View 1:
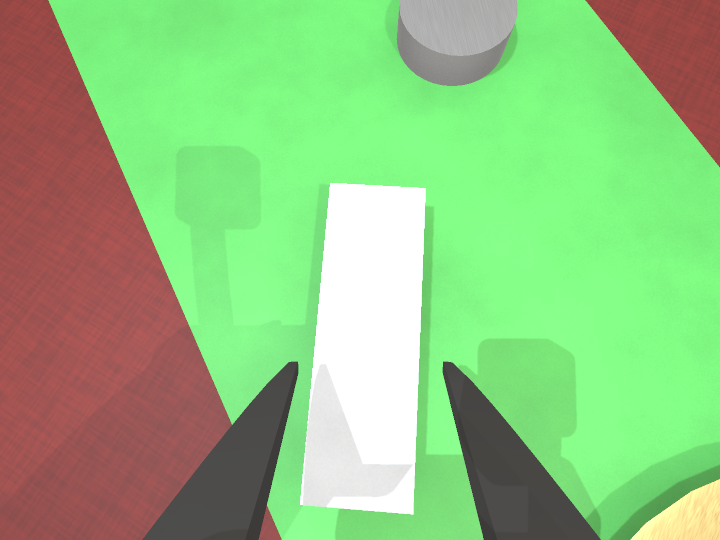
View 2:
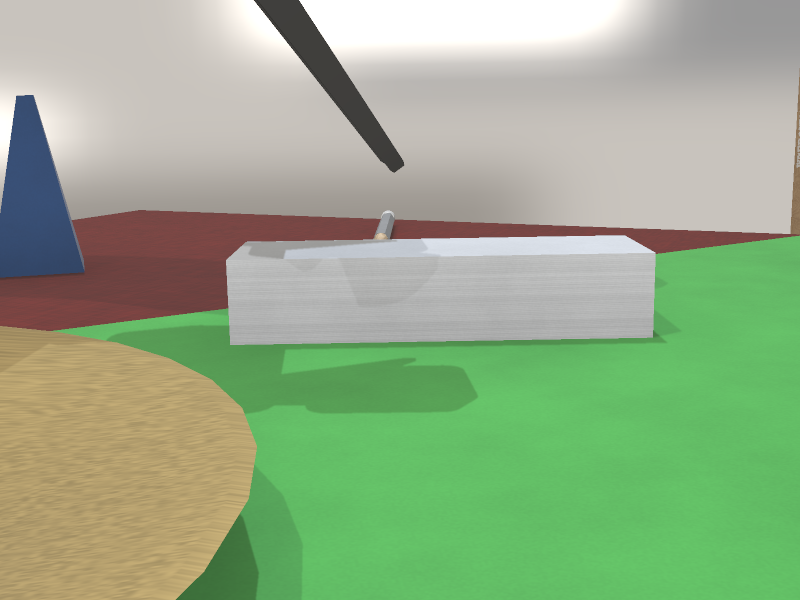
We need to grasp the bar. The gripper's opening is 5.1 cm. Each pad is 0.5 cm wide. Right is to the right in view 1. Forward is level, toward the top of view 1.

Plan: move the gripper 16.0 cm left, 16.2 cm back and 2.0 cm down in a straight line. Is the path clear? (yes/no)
no
